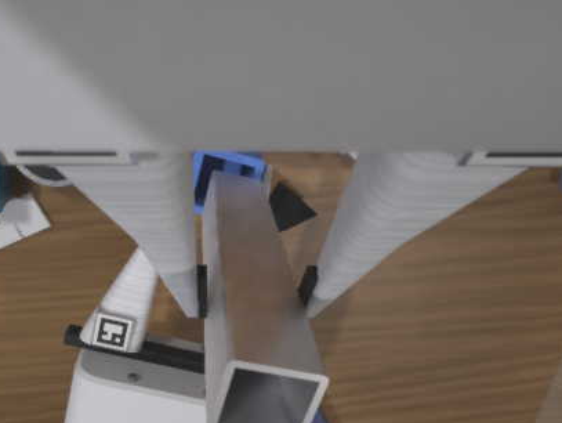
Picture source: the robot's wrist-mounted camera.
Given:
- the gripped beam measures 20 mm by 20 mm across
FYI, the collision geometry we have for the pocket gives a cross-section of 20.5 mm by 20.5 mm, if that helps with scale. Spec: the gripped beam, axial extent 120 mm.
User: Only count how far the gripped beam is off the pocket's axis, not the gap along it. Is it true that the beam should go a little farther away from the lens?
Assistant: No
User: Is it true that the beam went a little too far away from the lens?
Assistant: Yes
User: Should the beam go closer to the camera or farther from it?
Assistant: Closer
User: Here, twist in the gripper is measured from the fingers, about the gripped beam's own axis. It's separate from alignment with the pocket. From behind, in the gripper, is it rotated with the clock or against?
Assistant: with
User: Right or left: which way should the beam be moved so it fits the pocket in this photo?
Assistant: left
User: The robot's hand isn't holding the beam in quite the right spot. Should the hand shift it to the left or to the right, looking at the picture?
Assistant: It should shift it to the left.
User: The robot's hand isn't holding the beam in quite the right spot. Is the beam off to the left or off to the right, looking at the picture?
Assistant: It's off to the right.
